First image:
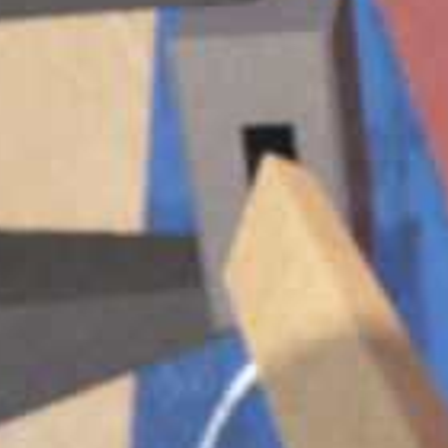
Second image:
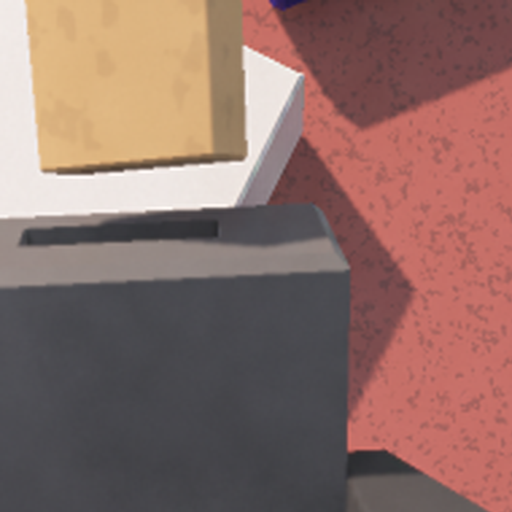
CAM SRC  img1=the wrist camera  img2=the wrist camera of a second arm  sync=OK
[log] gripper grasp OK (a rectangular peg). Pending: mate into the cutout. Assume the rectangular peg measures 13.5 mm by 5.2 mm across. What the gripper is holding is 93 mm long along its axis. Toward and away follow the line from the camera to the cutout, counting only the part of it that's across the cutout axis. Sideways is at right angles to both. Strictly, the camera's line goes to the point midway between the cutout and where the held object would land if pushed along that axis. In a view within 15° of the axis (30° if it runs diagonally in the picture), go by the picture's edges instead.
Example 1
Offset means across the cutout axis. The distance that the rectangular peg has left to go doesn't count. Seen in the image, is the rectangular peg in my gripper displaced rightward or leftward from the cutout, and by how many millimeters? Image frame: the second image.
Rightward, 1.9 mm
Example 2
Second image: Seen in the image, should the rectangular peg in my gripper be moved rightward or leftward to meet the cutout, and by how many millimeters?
Leftward, 1.9 mm
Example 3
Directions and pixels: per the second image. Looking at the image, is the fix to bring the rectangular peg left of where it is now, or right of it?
The fix is to bring it left.
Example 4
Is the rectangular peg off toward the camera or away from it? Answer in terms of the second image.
toward
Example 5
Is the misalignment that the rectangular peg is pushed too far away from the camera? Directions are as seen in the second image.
No
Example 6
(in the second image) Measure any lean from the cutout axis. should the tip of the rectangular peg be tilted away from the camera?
yes
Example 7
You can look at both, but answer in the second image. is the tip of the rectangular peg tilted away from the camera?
no
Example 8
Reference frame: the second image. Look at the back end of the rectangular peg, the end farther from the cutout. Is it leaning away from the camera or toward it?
Away
